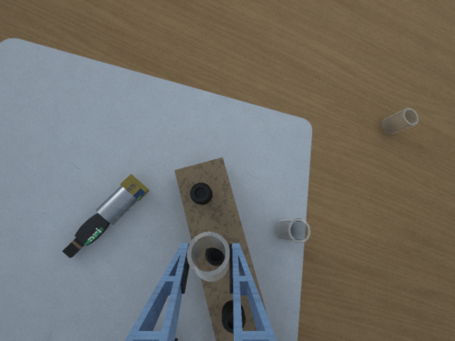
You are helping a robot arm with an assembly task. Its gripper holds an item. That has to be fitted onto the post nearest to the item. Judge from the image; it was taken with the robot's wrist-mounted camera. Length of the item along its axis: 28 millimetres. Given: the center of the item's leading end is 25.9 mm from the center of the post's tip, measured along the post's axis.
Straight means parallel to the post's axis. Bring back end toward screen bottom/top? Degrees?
Toward screen bottom, 20°
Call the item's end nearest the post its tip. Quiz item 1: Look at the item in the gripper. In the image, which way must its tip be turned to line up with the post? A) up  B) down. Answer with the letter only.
A
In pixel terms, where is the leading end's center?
(211, 262)
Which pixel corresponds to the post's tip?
(216, 255)
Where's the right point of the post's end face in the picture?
(225, 255)
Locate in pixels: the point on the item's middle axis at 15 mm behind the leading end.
(210, 257)
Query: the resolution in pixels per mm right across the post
1.5
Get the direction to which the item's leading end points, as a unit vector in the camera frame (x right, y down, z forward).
[0.00, 0.50, 0.87]
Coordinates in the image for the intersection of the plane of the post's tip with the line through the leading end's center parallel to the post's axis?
(213, 254)
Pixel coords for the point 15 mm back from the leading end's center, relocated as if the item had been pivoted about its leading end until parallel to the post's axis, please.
(210, 268)
